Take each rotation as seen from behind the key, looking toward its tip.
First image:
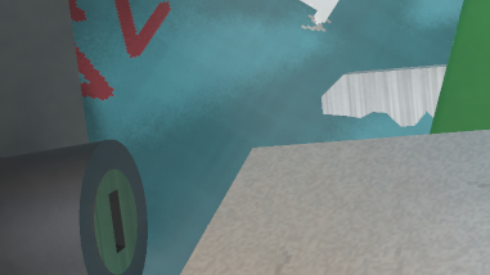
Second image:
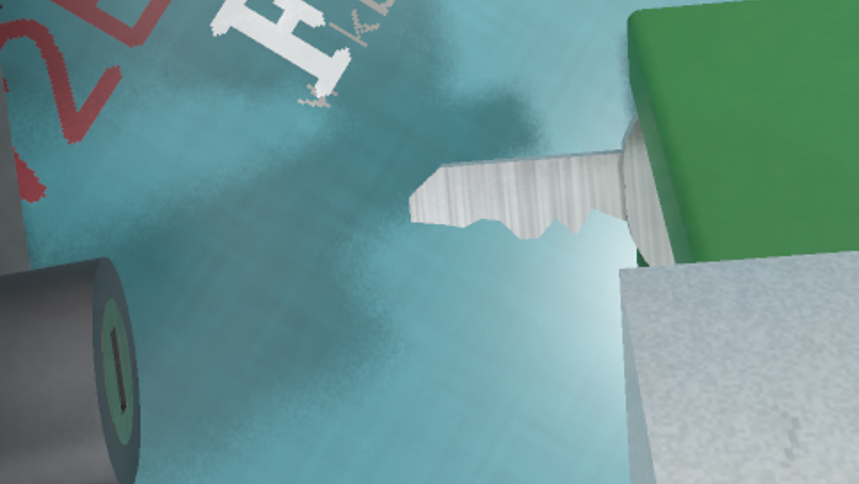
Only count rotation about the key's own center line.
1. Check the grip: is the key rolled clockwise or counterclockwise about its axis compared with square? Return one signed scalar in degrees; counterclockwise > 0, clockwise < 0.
-25
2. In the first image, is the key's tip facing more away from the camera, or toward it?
away
